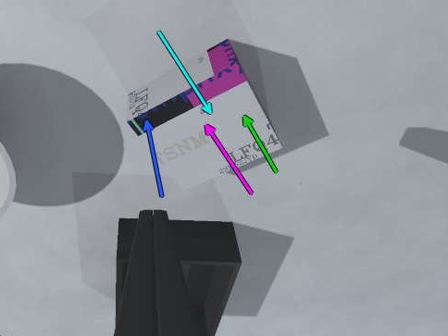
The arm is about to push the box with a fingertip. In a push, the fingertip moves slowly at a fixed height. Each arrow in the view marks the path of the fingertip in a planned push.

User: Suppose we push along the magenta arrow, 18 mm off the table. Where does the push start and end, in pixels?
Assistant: From [251, 192] to [206, 125]

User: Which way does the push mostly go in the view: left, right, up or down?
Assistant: up

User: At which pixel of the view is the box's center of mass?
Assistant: [203, 120]

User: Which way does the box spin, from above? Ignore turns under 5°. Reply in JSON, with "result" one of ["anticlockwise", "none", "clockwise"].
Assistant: {"result": "none"}
